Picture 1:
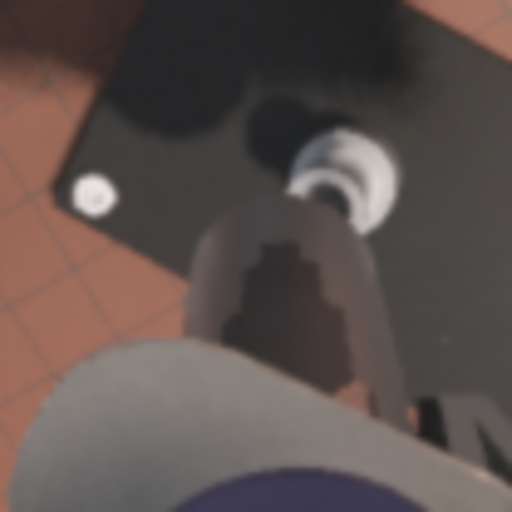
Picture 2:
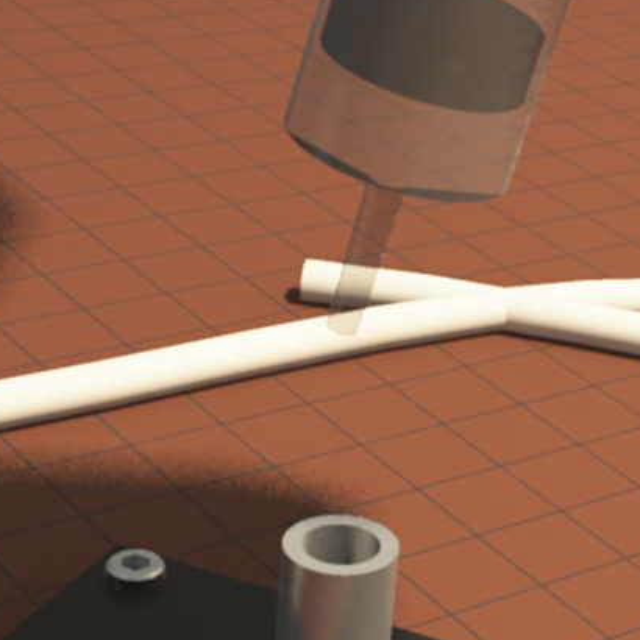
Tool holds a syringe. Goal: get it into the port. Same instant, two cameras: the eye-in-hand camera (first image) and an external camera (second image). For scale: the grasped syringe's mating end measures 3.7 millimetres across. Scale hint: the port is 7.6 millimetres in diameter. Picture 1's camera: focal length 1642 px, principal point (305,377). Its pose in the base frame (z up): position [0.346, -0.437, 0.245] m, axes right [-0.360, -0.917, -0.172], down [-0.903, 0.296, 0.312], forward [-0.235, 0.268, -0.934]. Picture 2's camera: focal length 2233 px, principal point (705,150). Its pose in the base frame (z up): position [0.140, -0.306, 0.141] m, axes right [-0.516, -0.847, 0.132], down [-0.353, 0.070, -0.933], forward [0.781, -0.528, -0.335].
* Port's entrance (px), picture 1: (324,209)
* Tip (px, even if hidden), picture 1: (281,244)
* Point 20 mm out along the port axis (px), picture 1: (298,244)
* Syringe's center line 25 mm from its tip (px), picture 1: (283,302)
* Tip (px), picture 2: (341,328)
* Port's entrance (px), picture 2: (341,544)
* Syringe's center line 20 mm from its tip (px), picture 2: (402,135)
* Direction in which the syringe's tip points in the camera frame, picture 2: [-0.32, 0.90, 0.30]
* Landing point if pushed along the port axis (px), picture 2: (323,540)
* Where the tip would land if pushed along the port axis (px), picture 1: (312,204)

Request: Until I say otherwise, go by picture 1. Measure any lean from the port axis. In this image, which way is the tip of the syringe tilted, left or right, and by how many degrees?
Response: Left, 11 degrees

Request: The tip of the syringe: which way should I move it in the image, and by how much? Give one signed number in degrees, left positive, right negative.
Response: -11°

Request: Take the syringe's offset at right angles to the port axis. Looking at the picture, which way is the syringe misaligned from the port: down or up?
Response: Up

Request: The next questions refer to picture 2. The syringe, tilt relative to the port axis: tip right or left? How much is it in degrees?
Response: 11° left

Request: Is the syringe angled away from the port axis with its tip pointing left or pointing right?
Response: Left
